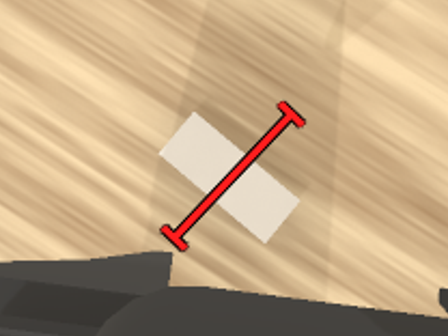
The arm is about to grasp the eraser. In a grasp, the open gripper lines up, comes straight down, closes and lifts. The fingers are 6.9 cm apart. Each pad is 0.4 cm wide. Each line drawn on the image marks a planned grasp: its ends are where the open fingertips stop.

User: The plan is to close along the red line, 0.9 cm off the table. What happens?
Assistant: It's held firmly, and lifts cleanly.
